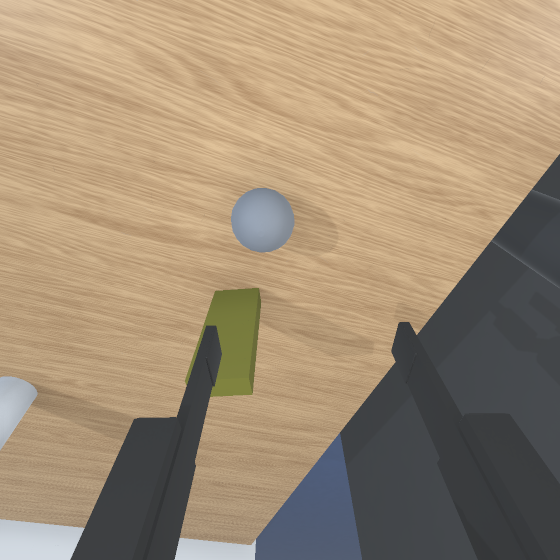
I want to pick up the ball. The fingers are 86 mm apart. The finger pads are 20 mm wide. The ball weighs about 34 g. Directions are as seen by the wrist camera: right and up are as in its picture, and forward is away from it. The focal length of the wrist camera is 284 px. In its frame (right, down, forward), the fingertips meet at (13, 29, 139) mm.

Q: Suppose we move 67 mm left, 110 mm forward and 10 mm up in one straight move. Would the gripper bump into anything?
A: No
